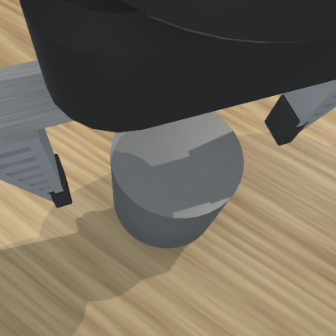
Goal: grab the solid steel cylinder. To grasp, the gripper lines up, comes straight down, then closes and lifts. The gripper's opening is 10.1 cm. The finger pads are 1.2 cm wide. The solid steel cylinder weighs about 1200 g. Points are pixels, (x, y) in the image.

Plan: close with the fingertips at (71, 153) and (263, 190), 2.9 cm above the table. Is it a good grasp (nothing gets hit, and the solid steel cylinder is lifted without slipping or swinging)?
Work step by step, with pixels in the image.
Way in: clear.
The fingers overlap it by 2.5 cm from their tips.
Width at the pads: 5.9 cm
Once gripped, the pads press on it head-on.
Weight: about 1200 g
Center of mass: (169, 178), 0.3 cm horizontally from the middle of where it's gripped
The pads can hold that.
Answer: Yes
